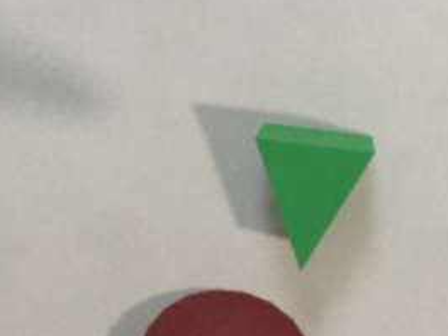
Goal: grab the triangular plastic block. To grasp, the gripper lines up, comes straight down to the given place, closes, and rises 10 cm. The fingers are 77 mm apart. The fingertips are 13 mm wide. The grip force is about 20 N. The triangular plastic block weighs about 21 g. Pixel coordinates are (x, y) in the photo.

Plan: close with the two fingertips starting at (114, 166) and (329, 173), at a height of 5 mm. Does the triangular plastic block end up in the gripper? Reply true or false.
false
